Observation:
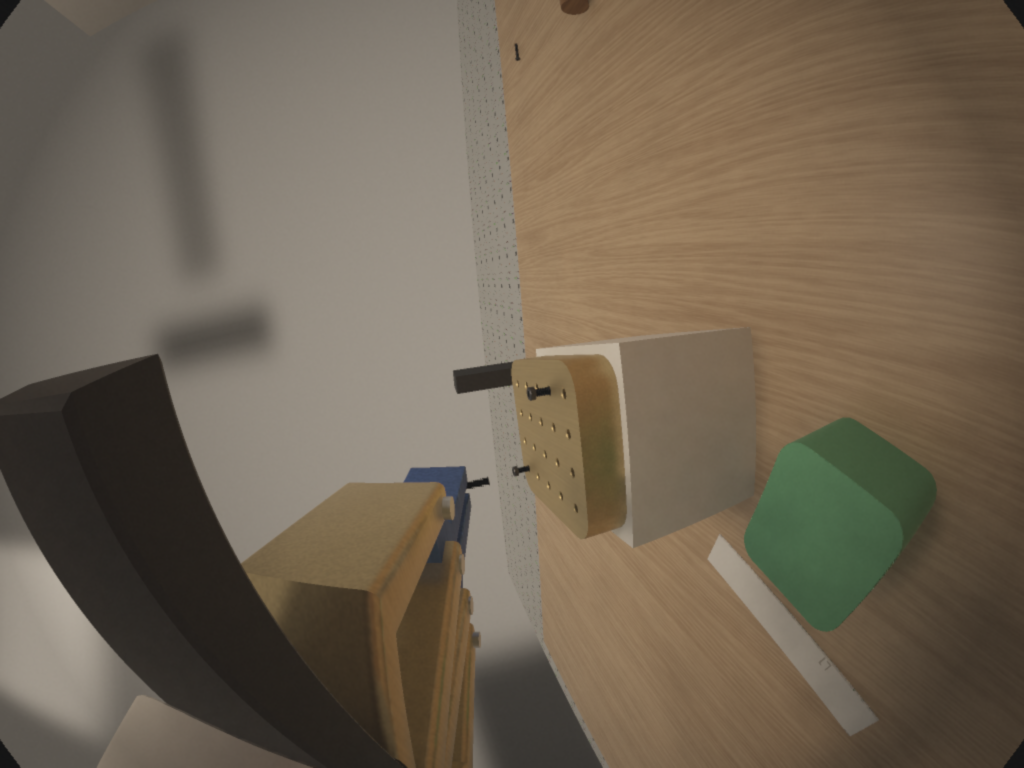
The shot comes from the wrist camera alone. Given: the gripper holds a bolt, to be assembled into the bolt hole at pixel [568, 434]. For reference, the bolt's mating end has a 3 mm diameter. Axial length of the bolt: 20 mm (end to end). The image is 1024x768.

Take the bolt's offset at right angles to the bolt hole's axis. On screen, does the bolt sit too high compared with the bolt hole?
No
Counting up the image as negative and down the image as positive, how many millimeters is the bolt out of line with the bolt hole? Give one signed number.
+9 mm
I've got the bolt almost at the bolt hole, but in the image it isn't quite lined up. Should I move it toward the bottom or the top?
top
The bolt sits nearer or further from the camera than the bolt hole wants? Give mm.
Further, 3 mm.
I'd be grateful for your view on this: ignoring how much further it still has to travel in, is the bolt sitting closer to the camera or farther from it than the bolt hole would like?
farther
